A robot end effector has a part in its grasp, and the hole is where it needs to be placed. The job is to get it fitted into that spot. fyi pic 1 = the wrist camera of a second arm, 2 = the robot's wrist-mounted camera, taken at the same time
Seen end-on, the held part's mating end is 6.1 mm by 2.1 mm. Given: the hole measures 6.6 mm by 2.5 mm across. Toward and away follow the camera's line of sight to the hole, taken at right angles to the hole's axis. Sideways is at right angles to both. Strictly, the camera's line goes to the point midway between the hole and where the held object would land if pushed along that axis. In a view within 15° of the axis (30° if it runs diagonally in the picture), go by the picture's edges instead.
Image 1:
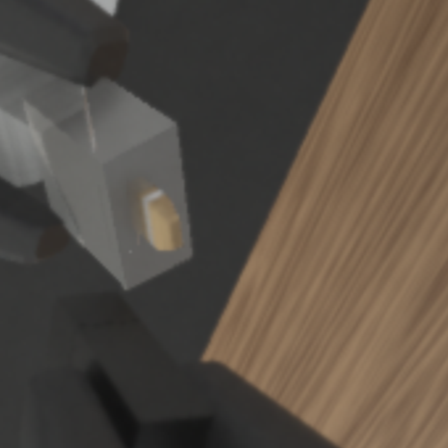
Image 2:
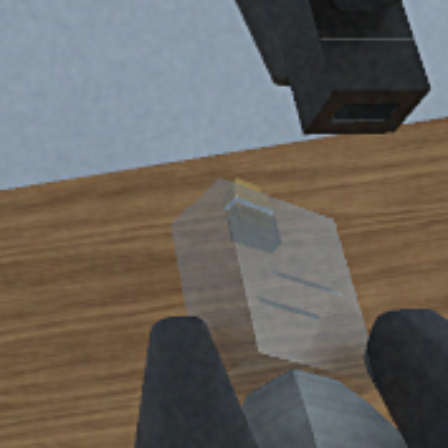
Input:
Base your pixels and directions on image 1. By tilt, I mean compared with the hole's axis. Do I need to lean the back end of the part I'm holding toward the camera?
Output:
No.

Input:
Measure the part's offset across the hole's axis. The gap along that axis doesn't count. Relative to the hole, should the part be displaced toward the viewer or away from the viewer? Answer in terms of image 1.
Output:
Away from the viewer

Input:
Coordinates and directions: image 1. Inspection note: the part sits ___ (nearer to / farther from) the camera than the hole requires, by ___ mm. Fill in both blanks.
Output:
Nearer to, 1.0 mm

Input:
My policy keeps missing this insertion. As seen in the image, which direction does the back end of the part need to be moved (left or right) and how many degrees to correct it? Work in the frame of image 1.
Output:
Right, 3 degrees

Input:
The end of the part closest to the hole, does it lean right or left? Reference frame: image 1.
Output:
It leans right.

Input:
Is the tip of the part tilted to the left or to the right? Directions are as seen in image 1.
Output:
The tip is tilted to the right.

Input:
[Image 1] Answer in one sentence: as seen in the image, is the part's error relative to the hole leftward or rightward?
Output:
Its error is rightward.

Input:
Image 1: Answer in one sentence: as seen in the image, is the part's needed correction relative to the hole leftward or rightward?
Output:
Its needed correction is leftward.

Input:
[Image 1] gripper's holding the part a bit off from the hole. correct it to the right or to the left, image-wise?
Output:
to the left
